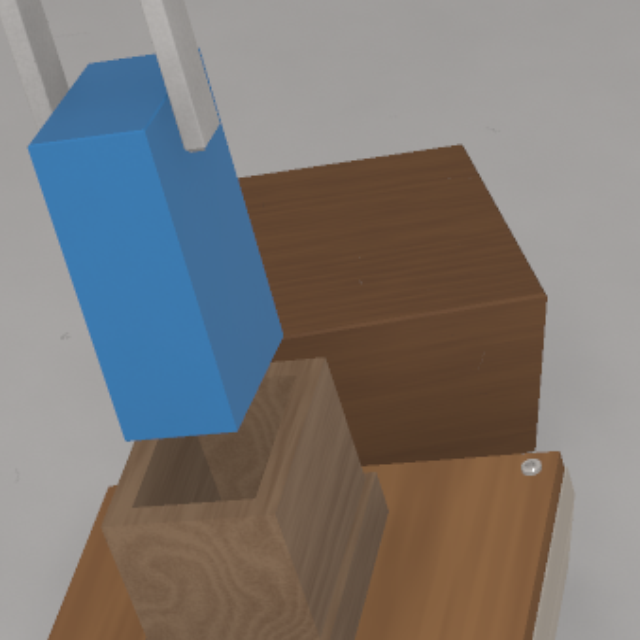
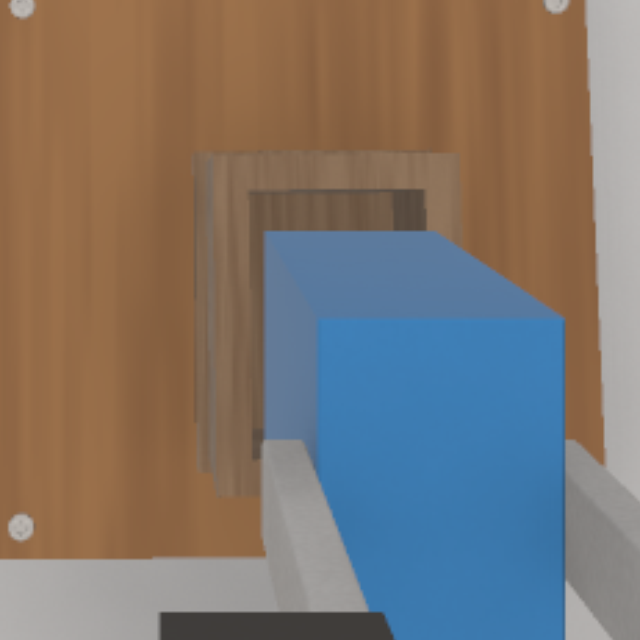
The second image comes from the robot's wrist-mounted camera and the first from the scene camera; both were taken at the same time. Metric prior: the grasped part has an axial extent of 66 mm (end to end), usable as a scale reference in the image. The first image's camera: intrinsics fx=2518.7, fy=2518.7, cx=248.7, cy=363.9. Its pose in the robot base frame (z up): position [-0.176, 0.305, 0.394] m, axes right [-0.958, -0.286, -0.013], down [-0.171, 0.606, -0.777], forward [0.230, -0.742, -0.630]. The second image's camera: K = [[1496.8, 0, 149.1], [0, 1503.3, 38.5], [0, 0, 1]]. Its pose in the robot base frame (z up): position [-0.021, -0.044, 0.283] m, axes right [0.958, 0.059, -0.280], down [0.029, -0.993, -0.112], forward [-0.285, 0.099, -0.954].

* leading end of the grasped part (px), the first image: [206, 388]
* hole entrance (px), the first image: [215, 440]
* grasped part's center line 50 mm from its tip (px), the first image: [137, 169]
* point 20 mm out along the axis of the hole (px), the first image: [186, 362]
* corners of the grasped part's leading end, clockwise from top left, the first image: [177, 347], [284, 337], [237, 433], [125, 442]
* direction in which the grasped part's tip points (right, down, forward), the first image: [0.26, 0.85, 0.46]
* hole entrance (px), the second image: [339, 322]
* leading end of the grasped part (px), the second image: [349, 361]
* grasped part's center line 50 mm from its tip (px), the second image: [412, 462]
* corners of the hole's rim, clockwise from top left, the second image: [248, 190], [425, 188], [433, 458], [252, 459]
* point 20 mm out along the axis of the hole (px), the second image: [357, 333]
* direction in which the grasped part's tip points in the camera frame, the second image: [0.00, 0.00, 1.00]
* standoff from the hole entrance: 9.7 mm
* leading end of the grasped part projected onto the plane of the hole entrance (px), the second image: [341, 355]
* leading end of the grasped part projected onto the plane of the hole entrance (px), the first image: [220, 425]

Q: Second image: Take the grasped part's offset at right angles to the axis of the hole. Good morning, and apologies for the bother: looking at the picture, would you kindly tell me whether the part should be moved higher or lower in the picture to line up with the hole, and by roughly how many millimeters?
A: Higher, by 4.6 mm

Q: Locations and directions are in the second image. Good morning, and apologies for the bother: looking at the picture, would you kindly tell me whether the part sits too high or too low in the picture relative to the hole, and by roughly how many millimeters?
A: Too low, by 4.6 mm

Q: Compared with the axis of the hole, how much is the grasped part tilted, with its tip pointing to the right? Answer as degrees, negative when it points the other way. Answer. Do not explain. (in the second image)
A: 0

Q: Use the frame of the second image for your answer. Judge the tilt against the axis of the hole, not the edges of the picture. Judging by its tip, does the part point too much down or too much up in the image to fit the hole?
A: up

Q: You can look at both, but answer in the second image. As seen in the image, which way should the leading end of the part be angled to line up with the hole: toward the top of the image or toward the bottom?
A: bottom

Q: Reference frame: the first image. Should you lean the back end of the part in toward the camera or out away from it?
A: toward

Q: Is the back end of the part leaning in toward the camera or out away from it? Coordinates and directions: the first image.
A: away
